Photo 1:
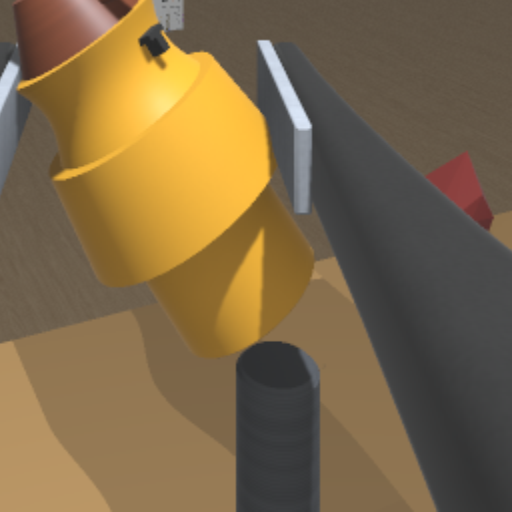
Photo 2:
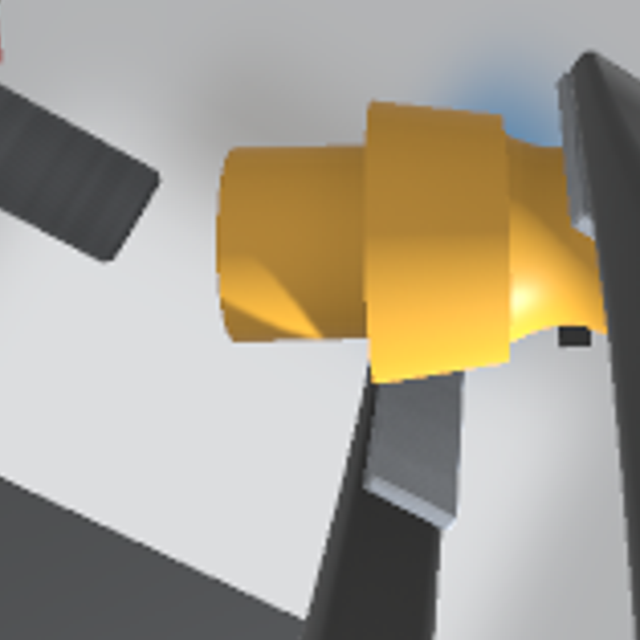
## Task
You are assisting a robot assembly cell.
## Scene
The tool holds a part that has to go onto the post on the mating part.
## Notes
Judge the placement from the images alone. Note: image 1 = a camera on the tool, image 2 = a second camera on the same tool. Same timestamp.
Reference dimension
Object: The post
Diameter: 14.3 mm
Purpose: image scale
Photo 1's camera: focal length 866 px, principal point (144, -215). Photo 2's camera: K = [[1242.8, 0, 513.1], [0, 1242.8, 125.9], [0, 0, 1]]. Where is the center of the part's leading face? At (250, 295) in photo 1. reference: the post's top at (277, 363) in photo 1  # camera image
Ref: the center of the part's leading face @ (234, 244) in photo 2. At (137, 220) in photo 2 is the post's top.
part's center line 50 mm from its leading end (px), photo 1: (88, 46)
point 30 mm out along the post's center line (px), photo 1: (277, 188)
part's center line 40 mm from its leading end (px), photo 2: (527, 236)
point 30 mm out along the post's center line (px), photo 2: (328, 323)
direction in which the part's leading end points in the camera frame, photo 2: [-1.00, 0.02, -0.05]
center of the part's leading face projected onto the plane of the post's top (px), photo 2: (150, 199)
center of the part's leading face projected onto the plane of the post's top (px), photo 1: (250, 369)

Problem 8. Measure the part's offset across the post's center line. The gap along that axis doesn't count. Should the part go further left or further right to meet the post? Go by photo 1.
right

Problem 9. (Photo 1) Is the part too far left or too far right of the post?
left

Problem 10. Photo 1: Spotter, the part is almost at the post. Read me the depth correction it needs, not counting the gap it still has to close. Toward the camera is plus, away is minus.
-2.2 mm

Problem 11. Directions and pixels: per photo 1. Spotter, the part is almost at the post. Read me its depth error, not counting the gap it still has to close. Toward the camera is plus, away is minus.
+2.2 mm

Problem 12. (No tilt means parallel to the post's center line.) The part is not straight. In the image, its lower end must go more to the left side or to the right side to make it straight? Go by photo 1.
left

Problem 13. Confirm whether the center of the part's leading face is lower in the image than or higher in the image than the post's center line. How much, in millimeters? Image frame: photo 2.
higher, 3.3 mm

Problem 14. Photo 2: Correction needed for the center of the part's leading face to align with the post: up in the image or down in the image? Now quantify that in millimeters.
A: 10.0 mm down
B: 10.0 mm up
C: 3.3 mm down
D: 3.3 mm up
C
